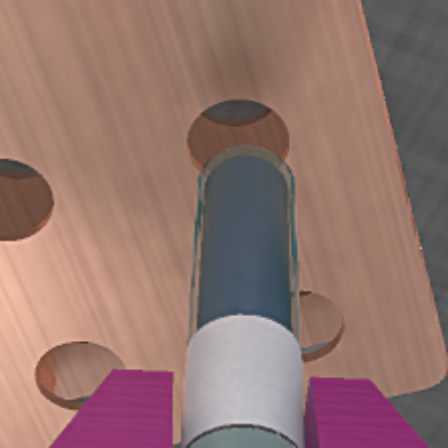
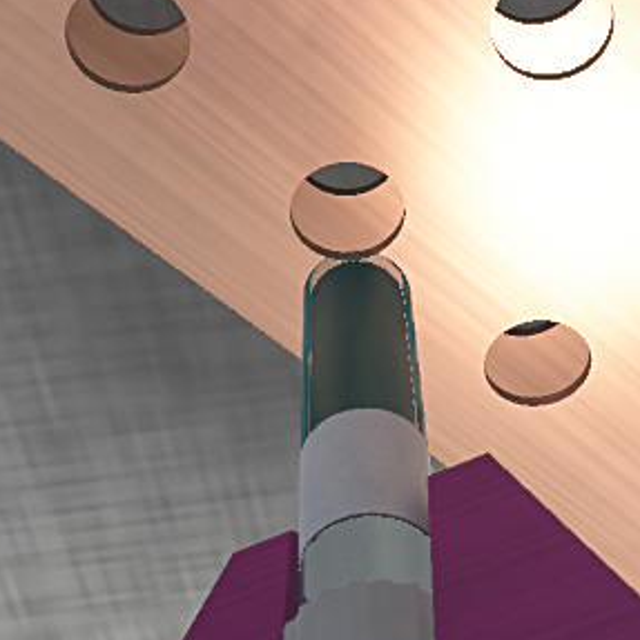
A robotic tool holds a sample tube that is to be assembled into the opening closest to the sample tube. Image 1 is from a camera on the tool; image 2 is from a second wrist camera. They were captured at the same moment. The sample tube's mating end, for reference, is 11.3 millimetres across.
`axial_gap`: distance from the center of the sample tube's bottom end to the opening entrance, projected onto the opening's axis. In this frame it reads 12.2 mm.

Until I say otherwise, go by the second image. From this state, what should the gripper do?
Swing the sample tube's back end 3° away from the camera, pivoting on its tip. Move the sample tube 0.8 mm left and 2.4 mm towards the camera. Then guide it straight in.
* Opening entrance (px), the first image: [238, 143]
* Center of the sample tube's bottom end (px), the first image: [246, 181]
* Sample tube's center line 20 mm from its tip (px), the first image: [244, 296]
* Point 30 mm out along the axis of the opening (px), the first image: [246, 295]
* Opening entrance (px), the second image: [347, 212]
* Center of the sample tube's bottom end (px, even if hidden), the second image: [356, 292]
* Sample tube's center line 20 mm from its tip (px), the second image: [362, 402]
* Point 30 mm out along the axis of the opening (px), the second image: [350, 377]
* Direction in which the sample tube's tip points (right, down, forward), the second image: [-0.05, -0.48, 0.88]
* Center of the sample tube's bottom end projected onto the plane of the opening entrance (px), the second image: [355, 230]
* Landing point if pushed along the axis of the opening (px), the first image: [242, 126]
